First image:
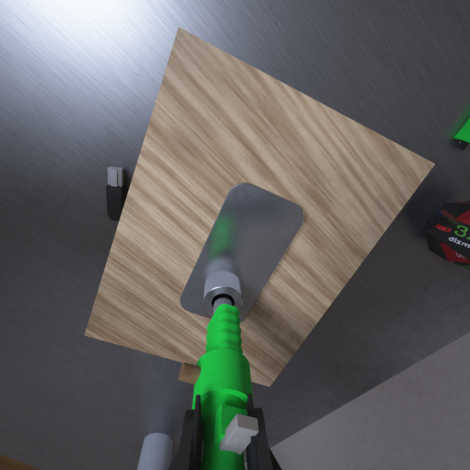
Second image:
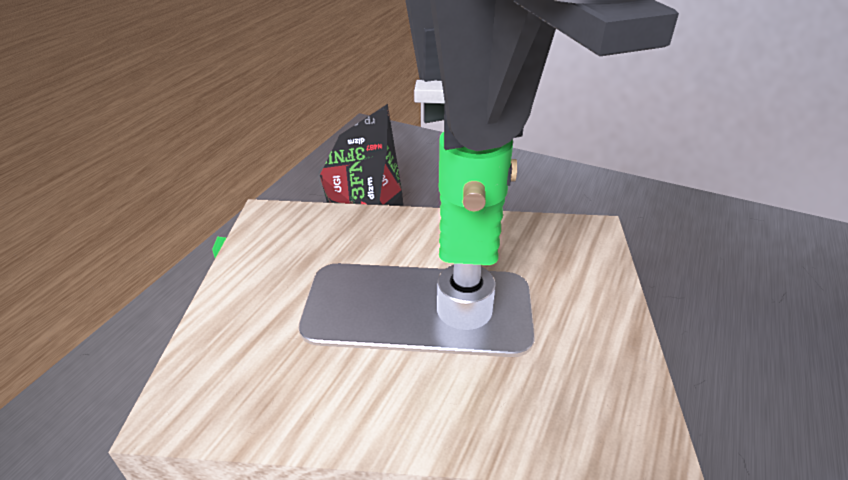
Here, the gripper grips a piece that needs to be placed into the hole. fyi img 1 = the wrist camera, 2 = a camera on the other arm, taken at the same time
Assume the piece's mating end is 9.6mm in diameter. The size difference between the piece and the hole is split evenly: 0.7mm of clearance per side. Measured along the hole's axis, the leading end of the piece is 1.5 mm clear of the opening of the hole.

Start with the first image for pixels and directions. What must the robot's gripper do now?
It's lined up and straight, so slide it straight in.
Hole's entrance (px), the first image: (223, 302)
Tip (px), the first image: (223, 304)
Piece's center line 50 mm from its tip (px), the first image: (222, 394)
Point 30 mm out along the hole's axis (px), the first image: (223, 347)
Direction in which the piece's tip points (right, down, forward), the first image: [-0.04, -0.44, 0.90]
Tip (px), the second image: (466, 278)
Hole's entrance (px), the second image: (466, 281)
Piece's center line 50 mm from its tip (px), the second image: (475, 156)
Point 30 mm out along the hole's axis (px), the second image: (471, 214)
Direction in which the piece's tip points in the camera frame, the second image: [0.00, 0.77, 0.64]
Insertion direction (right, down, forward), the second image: [0.00, 0.77, 0.64]
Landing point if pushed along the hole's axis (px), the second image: (466, 281)
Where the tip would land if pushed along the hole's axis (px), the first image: (223, 302)

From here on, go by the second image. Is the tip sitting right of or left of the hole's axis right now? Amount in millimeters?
0.0 mm
